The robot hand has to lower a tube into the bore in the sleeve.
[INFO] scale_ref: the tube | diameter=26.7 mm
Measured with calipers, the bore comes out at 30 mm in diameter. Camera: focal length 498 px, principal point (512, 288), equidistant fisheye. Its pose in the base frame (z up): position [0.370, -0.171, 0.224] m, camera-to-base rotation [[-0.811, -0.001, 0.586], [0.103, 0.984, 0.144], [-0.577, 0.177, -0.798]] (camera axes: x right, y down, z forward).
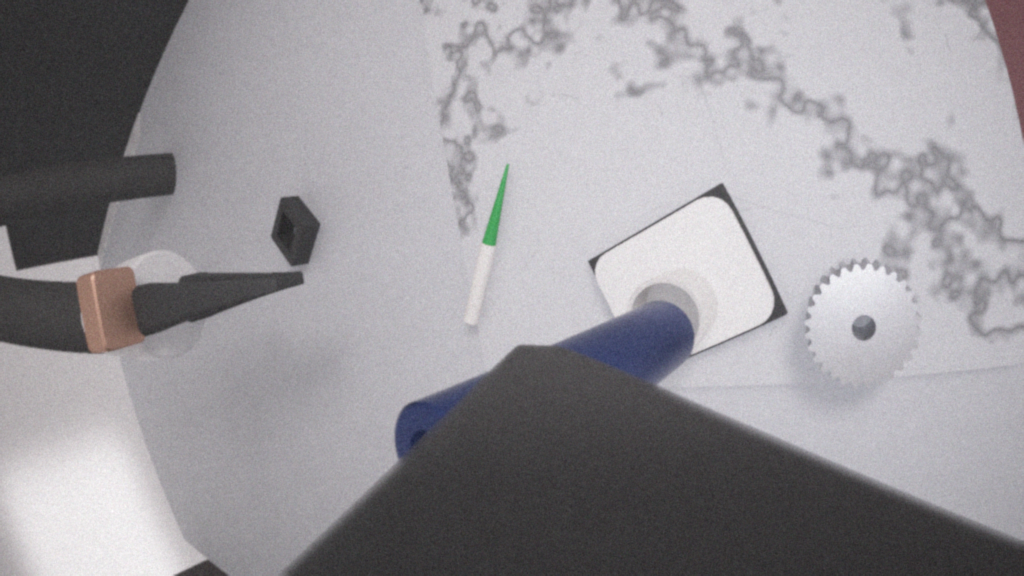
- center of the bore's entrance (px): (664, 318)
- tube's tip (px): (661, 335)
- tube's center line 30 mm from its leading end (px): (625, 357)
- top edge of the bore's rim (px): (667, 282)
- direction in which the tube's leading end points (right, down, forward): [0.64, -0.16, 0.76]
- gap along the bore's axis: 17.8 mm
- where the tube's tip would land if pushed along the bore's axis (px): (675, 324)
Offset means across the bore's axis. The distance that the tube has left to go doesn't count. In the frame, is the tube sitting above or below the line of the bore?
Below
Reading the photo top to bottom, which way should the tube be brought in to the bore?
Toward the top
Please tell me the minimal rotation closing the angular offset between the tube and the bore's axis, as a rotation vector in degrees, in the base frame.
[-1, -4, 0]
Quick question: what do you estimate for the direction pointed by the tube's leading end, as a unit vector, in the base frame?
[-0.07, 0.02, -1.00]
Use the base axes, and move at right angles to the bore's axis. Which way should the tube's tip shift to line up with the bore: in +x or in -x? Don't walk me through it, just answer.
+x
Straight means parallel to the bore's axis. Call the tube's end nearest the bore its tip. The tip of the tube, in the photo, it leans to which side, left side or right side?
right
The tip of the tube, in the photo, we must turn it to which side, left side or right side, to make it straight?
left
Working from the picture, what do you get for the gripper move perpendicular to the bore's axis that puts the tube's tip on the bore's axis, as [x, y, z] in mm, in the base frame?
[4.5, -2.0, 0.0]
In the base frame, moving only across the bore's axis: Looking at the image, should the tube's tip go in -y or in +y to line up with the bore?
-y
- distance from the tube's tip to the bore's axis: 4.9 mm
